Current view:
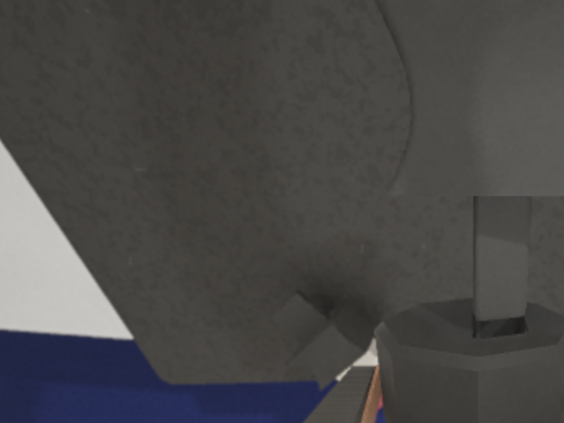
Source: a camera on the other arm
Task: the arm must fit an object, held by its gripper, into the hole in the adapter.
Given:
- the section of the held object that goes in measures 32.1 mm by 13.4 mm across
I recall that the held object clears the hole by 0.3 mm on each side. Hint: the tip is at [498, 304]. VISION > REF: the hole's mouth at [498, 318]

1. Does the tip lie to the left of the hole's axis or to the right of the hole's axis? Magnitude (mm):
left, 0.1 mm
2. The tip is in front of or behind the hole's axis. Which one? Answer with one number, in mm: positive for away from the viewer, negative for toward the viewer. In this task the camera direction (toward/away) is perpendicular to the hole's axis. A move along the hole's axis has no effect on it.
-0.1
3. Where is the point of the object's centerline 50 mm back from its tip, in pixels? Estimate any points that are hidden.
[502, 88]
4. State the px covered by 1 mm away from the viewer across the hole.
1.0
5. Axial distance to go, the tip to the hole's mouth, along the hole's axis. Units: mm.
4.1 mm
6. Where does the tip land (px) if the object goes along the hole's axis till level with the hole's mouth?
[497, 318]
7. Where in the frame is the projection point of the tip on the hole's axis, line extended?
[498, 304]
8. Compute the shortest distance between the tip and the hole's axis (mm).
0.1 mm
